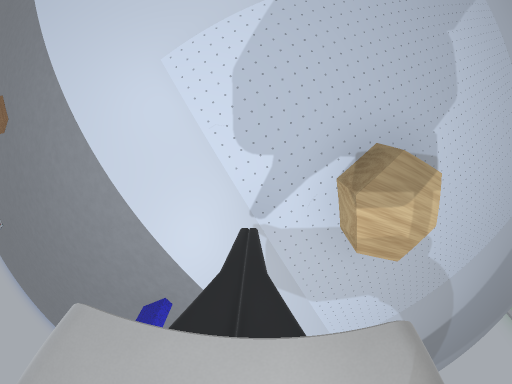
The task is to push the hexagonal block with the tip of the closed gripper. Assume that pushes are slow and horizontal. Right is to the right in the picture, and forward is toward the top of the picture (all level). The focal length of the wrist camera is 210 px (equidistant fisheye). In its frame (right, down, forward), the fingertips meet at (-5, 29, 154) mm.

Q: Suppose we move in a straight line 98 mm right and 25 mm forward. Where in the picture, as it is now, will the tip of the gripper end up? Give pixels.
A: (376, 200)

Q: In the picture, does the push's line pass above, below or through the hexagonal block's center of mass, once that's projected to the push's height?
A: Through it

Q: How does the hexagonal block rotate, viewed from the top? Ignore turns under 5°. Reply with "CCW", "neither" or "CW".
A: neither

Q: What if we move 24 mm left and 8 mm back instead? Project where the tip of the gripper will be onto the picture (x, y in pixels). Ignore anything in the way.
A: (218, 238)
